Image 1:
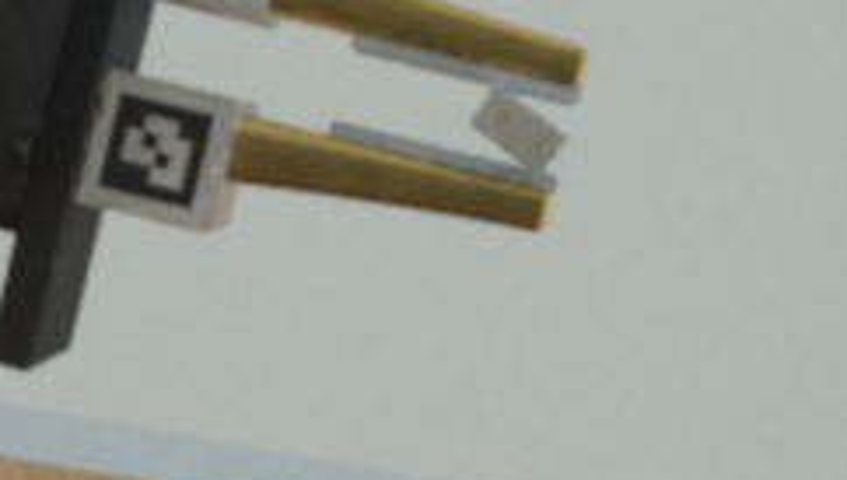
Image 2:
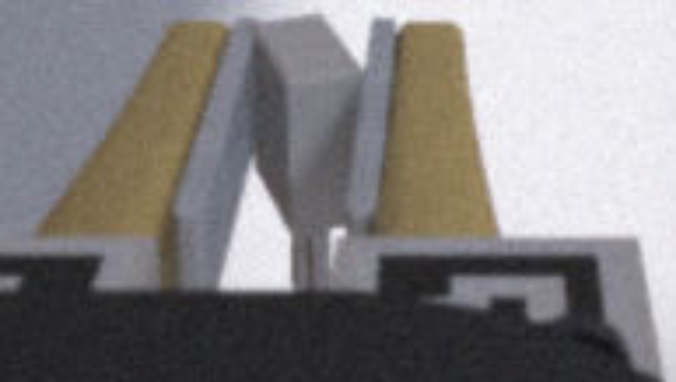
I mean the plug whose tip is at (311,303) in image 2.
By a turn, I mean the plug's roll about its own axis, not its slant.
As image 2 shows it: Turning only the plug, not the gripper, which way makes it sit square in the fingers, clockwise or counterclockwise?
Clockwise

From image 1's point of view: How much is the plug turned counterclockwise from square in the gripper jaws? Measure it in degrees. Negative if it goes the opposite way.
-22

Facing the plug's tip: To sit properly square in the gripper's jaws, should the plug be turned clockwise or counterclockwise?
Counterclockwise
